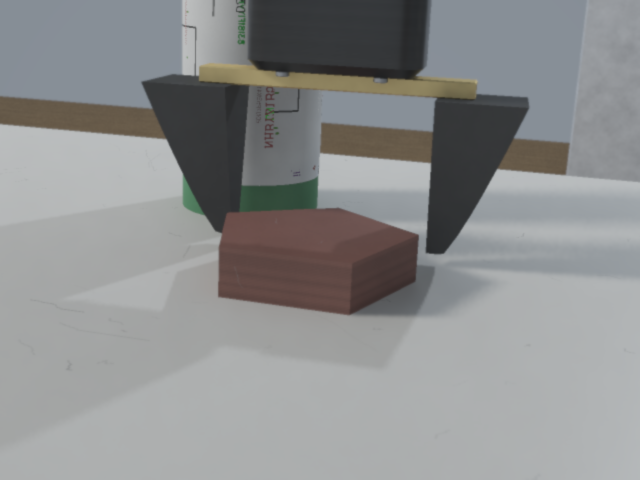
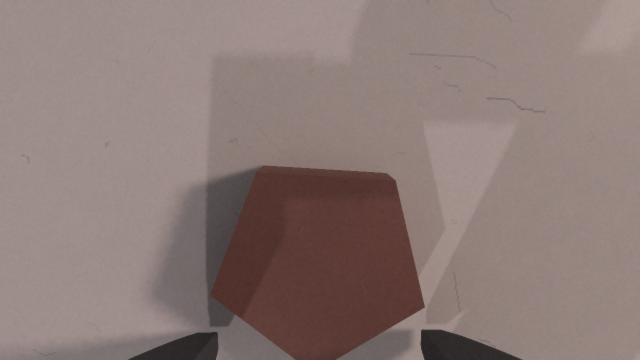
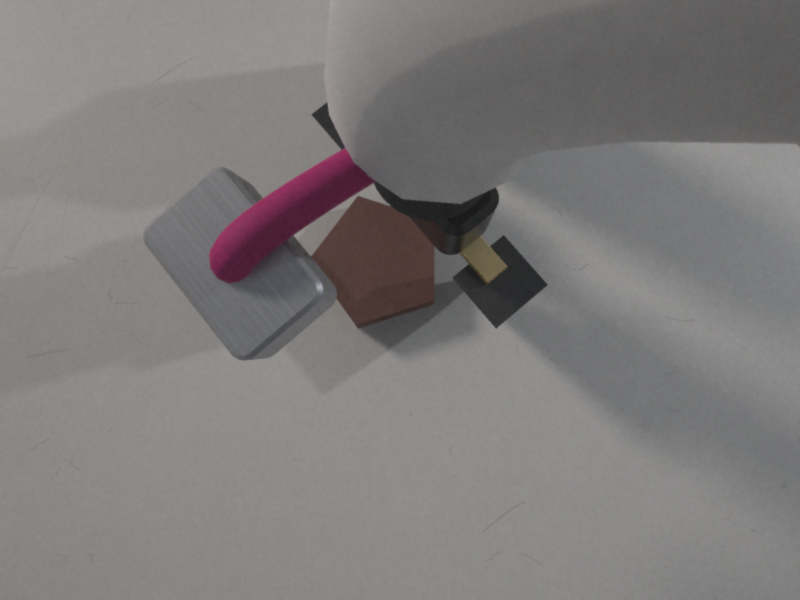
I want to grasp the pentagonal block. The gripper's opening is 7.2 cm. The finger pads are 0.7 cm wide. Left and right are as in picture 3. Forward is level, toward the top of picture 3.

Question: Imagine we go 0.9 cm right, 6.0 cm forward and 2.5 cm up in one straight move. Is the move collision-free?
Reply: No.
